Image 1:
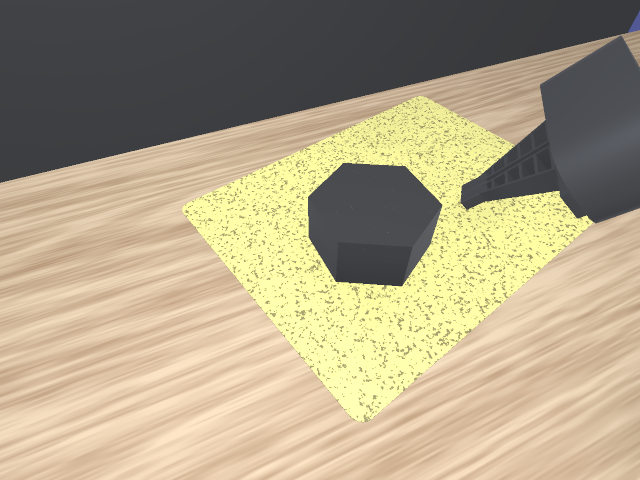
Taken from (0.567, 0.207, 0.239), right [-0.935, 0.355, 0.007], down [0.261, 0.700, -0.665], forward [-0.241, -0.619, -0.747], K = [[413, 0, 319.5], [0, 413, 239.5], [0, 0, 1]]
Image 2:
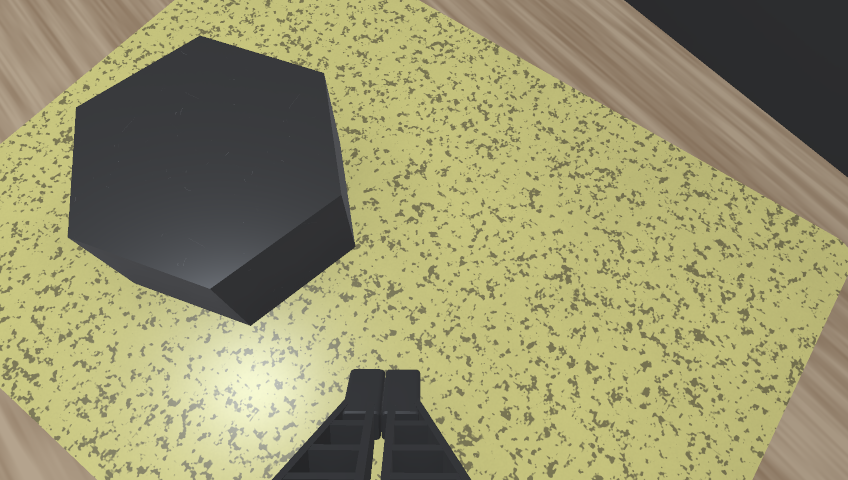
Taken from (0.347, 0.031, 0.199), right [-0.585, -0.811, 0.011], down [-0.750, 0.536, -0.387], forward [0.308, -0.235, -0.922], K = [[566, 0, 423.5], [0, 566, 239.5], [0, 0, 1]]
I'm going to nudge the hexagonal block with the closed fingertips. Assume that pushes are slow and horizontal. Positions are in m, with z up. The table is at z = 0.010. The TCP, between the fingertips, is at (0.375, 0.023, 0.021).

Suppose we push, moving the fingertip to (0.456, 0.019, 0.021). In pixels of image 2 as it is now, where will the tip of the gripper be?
(267, 187)

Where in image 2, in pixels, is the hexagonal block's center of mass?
(225, 182)

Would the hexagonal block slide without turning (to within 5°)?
No.

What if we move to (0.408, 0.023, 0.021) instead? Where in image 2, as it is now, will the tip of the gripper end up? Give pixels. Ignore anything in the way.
(328, 298)
